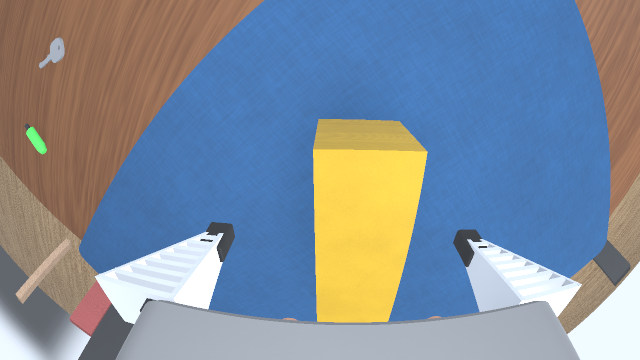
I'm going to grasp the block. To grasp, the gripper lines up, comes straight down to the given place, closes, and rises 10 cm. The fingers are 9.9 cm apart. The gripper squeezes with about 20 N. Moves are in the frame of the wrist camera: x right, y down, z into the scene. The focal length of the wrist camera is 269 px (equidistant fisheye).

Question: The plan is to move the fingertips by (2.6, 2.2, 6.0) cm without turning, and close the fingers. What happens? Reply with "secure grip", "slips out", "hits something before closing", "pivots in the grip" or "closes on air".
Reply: secure grip
